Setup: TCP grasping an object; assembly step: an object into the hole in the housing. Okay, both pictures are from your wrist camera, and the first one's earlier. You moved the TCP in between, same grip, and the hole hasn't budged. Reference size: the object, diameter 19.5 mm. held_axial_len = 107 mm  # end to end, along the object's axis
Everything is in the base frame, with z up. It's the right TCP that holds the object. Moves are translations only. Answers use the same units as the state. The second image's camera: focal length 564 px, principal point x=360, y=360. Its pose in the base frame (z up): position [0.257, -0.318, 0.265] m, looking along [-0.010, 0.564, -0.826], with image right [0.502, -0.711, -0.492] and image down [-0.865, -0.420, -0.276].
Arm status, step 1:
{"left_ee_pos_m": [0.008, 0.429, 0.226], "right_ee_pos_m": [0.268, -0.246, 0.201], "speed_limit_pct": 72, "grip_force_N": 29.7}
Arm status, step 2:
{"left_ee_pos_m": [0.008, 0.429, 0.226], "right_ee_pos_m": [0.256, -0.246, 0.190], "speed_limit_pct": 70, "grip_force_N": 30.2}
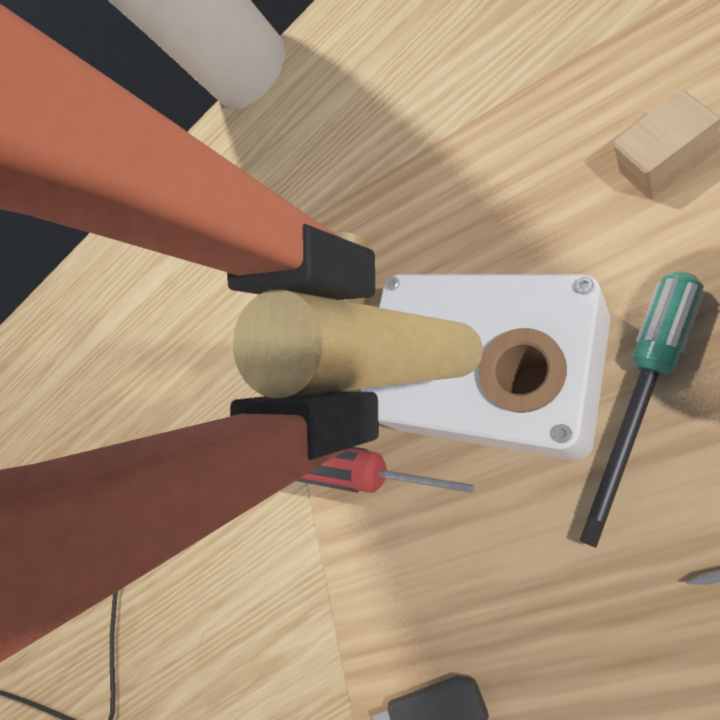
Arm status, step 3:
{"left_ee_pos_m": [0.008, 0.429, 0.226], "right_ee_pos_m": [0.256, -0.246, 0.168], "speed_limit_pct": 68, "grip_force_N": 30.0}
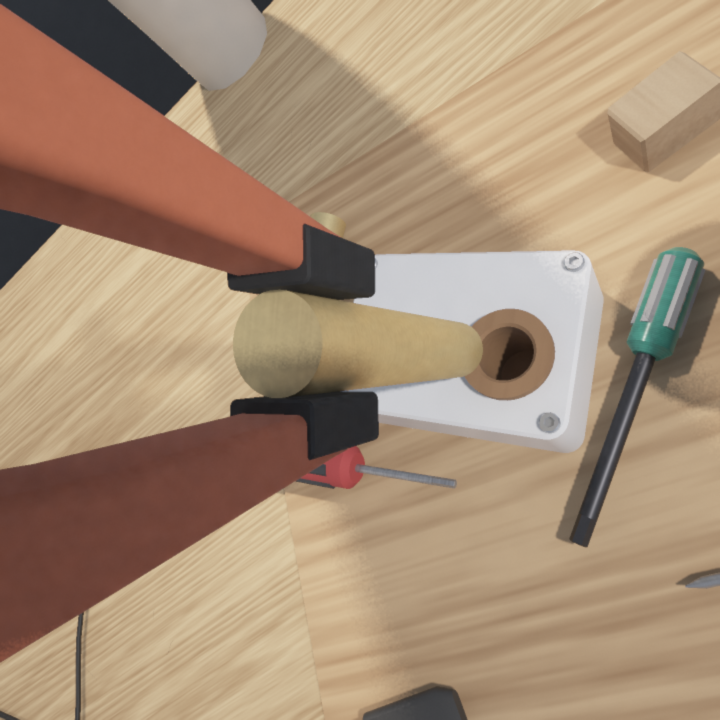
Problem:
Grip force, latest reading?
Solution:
30.0 N
